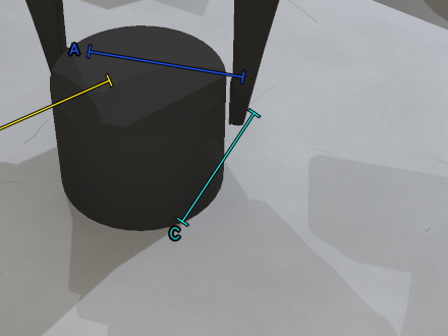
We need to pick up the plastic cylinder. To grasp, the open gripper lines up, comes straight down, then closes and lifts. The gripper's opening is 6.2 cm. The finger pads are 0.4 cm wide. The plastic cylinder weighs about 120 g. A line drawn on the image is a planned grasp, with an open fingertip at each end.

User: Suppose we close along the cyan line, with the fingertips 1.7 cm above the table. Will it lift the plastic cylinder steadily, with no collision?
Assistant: No
